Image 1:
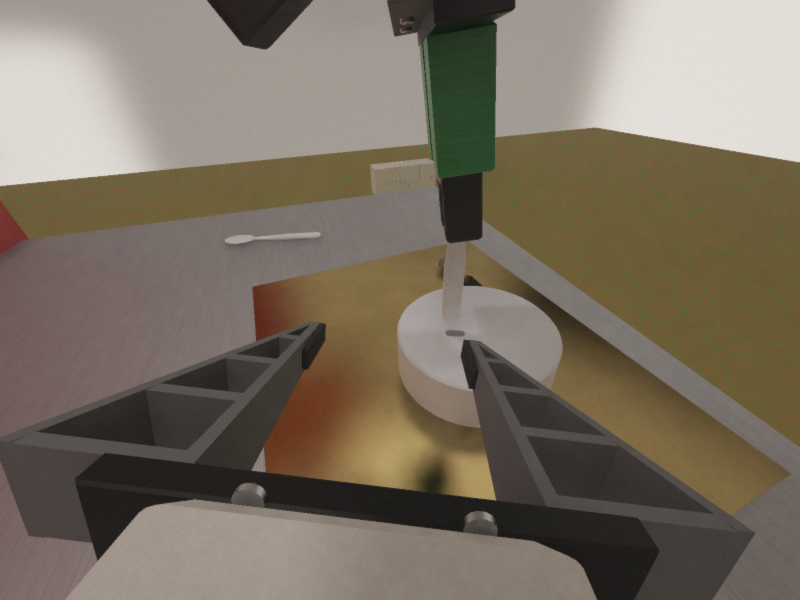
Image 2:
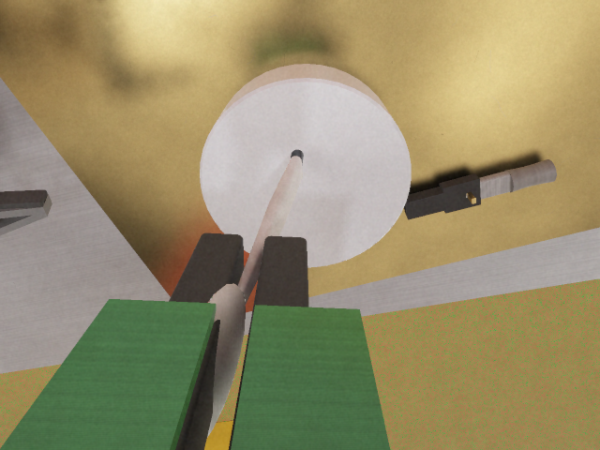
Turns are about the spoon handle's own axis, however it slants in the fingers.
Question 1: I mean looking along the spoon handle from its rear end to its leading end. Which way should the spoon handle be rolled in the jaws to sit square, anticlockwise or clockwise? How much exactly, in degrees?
clockwise, 7.7°

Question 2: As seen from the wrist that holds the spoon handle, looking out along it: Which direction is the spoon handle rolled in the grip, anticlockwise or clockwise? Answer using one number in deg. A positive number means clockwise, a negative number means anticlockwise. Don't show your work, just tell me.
-7.7

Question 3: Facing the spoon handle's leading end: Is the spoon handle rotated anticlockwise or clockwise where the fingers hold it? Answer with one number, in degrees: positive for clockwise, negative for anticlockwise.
+7.7
